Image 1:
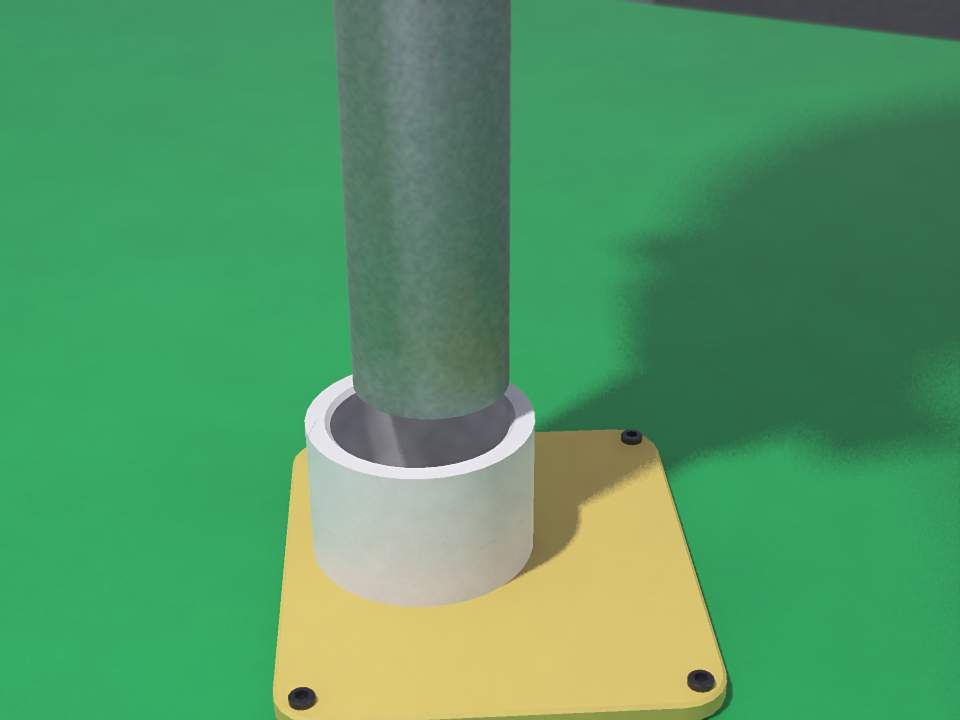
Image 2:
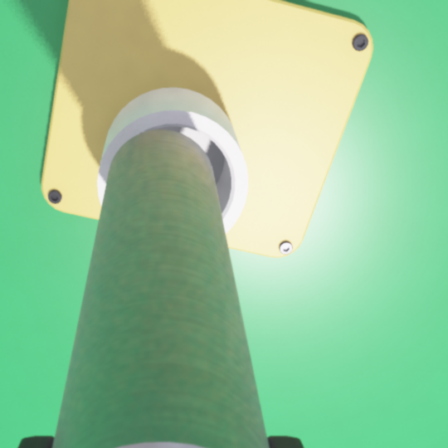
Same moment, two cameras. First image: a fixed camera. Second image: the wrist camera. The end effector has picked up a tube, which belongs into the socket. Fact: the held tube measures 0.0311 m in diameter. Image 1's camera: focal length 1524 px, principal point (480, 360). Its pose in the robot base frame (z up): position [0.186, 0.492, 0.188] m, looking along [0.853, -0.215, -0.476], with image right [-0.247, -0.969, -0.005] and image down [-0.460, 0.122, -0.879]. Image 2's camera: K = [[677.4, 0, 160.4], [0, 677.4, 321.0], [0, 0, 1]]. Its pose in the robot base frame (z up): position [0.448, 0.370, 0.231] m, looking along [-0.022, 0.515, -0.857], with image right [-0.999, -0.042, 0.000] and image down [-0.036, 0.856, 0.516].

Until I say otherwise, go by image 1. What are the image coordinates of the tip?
(431, 379)
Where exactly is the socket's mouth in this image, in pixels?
(420, 416)
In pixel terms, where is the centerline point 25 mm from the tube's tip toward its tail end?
(428, 265)
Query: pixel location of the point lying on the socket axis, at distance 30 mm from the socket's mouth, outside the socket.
(416, 279)
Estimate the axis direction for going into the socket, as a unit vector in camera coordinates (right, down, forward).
[0.01, 0.88, 0.48]
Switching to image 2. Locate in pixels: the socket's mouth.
(172, 186)
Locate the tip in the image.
(160, 182)
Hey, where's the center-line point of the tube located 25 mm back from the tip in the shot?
(160, 215)
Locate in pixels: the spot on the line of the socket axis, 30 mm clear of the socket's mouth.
(174, 225)
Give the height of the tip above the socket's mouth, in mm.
5.9
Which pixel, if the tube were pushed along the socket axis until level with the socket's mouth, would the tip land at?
(160, 175)
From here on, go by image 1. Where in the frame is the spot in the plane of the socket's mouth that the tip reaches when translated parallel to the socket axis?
(431, 405)
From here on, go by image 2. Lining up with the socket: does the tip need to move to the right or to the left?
right
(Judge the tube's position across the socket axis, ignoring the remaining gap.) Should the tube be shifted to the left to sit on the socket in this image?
No
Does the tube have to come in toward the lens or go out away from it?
out
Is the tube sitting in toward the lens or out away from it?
in
